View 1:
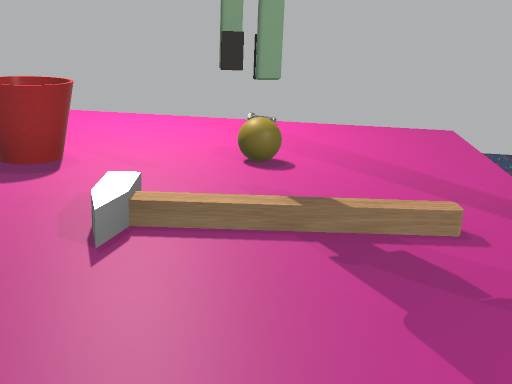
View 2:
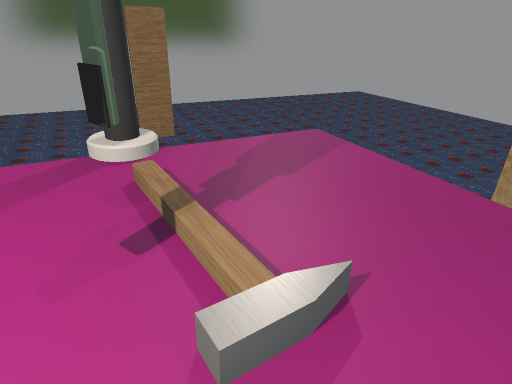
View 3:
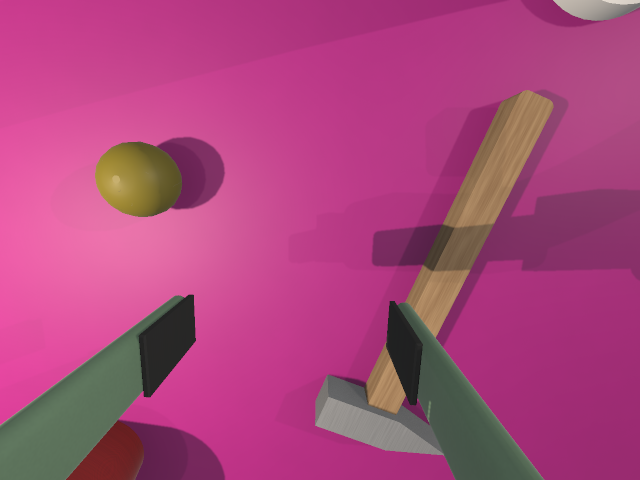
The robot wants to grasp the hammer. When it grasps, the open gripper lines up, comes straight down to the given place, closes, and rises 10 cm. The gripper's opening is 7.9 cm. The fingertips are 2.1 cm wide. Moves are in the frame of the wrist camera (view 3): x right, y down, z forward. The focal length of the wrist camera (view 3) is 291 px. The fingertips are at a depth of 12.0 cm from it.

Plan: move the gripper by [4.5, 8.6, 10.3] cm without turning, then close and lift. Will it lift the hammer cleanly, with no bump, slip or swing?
Yes.

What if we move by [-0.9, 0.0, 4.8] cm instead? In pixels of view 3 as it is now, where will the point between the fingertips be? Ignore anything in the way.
[283, 297]

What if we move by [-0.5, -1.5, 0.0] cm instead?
[280, 283]

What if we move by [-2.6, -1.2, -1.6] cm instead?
[213, 300]

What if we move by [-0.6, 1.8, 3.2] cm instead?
[285, 338]

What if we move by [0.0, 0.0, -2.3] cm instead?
[284, 340]

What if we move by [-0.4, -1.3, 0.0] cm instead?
[282, 289]

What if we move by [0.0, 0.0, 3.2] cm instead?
[297, 303]

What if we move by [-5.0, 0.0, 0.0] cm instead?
[170, 320]
